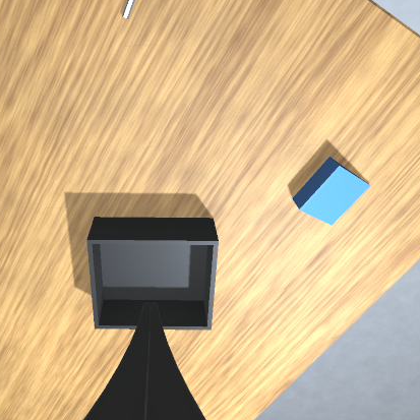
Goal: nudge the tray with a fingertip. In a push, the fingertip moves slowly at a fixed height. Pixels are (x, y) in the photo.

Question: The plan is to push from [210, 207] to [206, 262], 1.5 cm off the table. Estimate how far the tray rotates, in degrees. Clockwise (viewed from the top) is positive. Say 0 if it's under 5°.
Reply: 24
